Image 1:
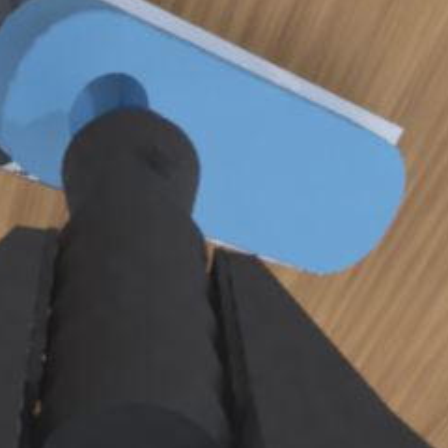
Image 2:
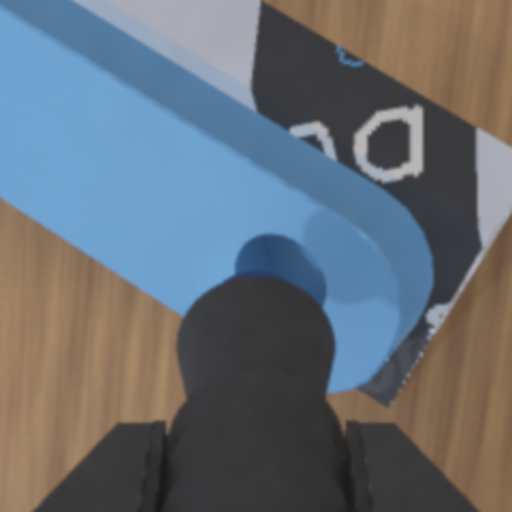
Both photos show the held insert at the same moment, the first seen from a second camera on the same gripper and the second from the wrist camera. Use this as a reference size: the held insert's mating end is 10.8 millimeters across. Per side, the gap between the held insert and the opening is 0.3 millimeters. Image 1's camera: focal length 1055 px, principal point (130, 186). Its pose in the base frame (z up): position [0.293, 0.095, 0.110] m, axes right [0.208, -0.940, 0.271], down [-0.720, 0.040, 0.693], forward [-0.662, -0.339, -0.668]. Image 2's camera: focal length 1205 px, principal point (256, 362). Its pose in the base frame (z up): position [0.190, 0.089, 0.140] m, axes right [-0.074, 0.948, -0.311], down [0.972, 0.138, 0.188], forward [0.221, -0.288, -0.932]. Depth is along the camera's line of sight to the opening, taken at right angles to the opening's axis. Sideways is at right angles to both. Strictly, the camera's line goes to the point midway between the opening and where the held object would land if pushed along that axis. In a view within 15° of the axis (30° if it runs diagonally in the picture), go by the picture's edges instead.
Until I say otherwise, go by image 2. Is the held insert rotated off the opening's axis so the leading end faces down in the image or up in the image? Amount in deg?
Up, 17.8°
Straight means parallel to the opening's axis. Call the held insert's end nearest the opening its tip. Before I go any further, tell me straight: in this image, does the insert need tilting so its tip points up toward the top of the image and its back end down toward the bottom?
No
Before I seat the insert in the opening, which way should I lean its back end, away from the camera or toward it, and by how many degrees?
Away from the camera, by 21.6 degrees.
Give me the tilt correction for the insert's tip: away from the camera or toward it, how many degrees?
Toward the camera, 21.6°
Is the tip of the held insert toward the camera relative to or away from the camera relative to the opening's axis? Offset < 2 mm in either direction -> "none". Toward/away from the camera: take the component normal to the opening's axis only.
none
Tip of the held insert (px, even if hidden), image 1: (130, 144)
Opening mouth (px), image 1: (109, 115)
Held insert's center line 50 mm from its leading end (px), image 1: (130, 423)
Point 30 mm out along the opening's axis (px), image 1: (240, 217)
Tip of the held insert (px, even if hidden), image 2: (255, 316)
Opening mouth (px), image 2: (279, 281)
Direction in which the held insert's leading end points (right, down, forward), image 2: [0.00, -0.46, 0.89]
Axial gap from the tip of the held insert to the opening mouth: 9 mm
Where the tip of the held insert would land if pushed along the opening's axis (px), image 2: (292, 280)
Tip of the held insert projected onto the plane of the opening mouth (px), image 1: (98, 118)
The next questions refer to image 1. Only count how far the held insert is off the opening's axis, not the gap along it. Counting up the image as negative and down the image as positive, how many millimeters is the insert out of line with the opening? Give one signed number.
+1 mm
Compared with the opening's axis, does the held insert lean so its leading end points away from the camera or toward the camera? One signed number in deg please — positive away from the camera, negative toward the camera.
+20.3
